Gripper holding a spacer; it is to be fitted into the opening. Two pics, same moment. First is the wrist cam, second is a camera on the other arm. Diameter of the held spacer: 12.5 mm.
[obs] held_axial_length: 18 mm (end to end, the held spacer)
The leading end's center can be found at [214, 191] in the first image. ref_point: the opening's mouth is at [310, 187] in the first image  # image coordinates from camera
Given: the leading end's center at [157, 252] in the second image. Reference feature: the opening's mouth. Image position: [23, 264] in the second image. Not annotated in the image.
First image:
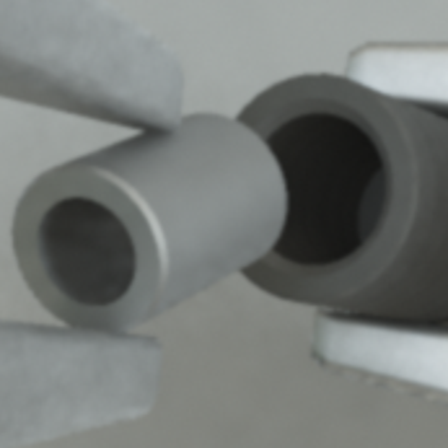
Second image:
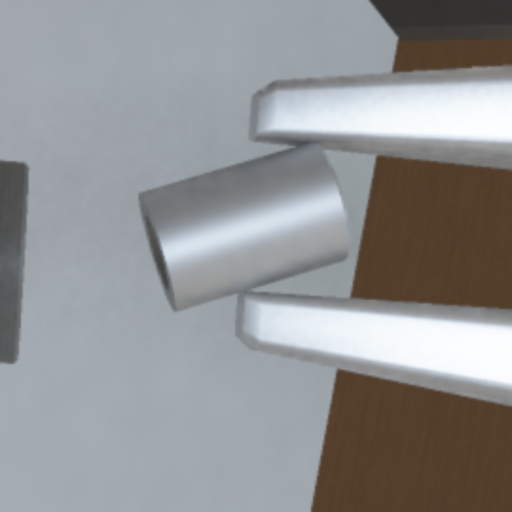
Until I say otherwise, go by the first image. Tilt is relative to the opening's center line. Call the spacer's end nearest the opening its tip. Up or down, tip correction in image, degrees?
Down 20°

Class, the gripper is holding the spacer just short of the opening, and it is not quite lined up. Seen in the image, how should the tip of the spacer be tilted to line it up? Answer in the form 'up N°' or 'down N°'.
down 20°

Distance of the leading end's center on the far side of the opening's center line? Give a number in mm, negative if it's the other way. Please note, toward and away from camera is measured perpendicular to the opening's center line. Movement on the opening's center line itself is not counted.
1.1

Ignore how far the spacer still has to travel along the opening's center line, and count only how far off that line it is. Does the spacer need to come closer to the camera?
Yes.
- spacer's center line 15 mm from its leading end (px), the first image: [112, 239]
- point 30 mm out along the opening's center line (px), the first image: [115, 131]
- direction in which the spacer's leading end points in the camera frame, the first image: [0.30, -0.35, 0.89]
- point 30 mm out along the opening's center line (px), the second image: [321, 285]
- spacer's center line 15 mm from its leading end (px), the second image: [298, 210]
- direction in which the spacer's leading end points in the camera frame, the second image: [-0.95, 0.30, -0.10]
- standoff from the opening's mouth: 13.2 mm
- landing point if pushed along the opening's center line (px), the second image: [24, 243]
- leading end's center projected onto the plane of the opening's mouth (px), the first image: [292, 211]
